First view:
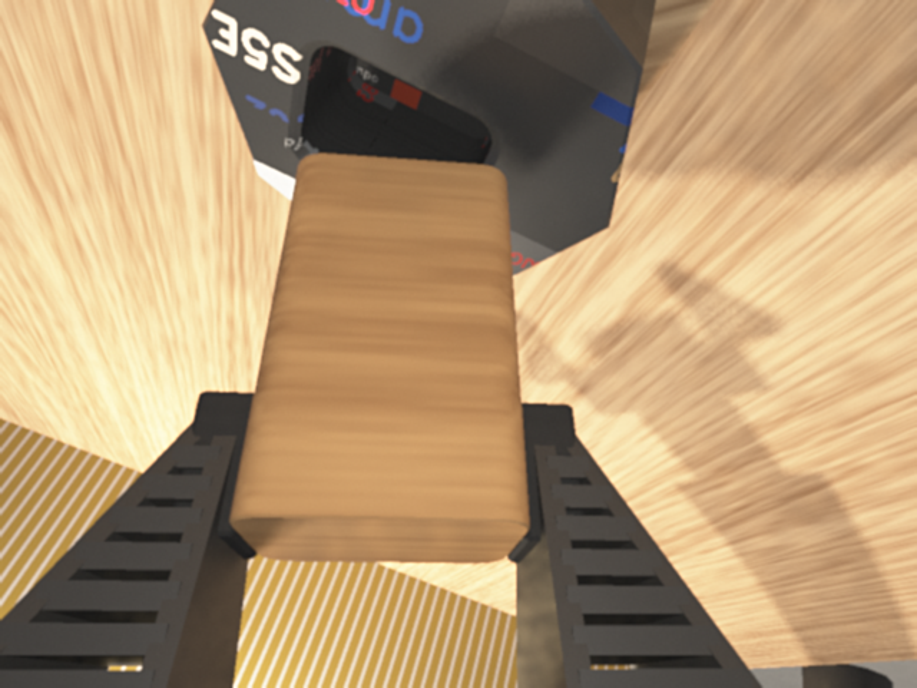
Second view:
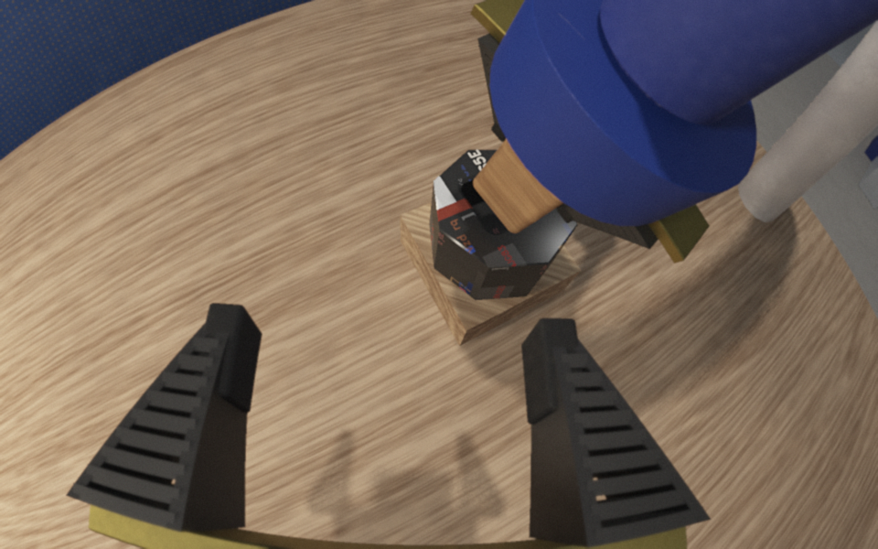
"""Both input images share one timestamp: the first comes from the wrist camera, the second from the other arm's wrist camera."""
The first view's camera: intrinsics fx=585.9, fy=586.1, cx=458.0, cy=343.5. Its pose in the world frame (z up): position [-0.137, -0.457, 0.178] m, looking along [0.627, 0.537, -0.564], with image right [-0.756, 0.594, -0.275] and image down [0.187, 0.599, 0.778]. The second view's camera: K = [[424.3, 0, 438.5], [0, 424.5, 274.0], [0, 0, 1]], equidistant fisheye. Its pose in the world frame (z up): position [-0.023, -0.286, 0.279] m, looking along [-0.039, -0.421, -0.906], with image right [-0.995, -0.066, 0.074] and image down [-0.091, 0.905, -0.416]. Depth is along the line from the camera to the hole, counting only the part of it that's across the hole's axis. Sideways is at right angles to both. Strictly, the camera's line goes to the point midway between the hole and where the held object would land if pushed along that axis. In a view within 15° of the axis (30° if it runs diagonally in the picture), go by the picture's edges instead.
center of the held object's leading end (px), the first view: (403, 213)
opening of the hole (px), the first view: (388, 146)
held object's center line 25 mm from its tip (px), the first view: (396, 325)
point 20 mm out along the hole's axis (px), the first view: (350, 210)
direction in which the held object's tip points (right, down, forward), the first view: [-0.01, -0.86, 0.51]
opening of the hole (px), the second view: (495, 199)
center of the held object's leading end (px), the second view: (509, 195)
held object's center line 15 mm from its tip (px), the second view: (520, 185)
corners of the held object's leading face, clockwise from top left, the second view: (469, 181), (504, 156), (546, 209), (513, 237)
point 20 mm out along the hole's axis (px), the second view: (501, 178)
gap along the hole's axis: 0.0152 m
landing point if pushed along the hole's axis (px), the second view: (503, 211)
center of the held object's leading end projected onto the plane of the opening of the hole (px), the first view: (427, 164)
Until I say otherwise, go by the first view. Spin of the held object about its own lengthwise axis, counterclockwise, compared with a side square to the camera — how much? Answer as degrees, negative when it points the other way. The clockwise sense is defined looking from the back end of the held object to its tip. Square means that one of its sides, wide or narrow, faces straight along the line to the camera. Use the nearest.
1
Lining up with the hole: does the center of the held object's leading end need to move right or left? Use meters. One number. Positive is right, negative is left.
-0.0085
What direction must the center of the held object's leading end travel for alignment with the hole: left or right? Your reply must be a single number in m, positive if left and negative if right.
0.0085
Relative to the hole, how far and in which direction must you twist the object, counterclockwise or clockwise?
Twist it 14° clockwise.
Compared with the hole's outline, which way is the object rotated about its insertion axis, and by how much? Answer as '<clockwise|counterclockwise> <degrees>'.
counterclockwise 14
